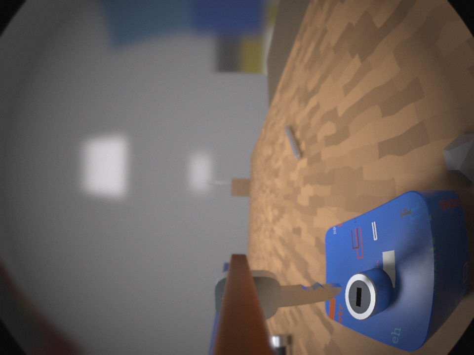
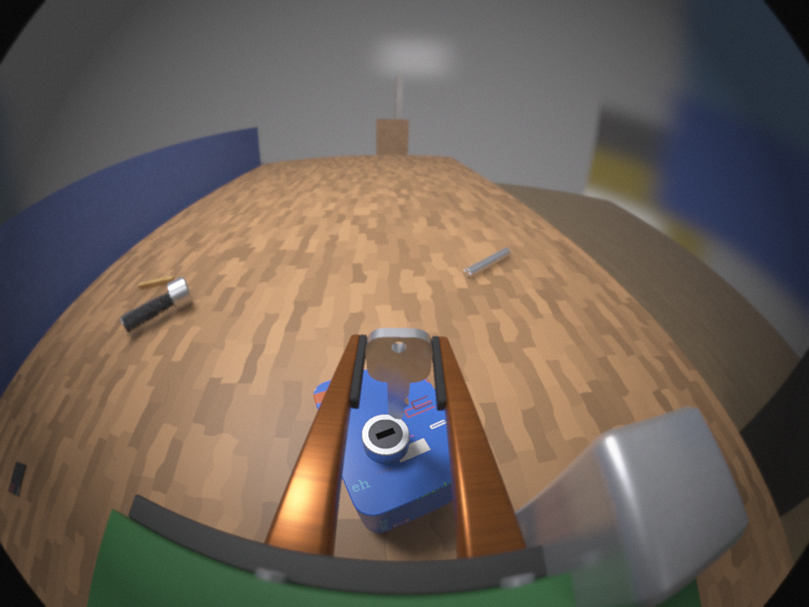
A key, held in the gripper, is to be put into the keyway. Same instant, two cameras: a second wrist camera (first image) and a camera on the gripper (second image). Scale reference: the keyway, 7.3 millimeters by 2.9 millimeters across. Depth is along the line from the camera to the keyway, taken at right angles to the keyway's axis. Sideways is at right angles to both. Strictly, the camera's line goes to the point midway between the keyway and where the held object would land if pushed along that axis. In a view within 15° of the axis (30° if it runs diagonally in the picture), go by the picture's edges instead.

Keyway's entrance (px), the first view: (358, 297)
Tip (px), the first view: (339, 287)
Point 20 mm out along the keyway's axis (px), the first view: (309, 310)
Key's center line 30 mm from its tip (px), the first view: (249, 297)
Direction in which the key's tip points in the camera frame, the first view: [1.00, 0.03, -0.03]
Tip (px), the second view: (398, 416)
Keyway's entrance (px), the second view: (385, 433)
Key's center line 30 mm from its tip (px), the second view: (399, 358)
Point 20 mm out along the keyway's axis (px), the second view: (384, 404)
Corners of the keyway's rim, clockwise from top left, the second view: (375, 433), (392, 427), (395, 433), (377, 440)
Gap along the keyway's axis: 8.6 mm
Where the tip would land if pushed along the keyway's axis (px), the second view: (398, 427)
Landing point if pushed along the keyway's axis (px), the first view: (358, 282)

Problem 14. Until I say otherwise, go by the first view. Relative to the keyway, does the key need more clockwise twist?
No.

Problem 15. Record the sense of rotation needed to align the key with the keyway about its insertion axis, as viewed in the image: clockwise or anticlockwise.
anticlockwise

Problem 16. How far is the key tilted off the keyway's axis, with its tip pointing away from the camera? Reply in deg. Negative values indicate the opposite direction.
-1

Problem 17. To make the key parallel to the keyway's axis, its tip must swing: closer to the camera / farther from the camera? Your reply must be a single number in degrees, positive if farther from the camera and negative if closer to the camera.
1

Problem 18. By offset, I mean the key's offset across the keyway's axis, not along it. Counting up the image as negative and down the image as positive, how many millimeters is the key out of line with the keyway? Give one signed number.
-5.5 mm
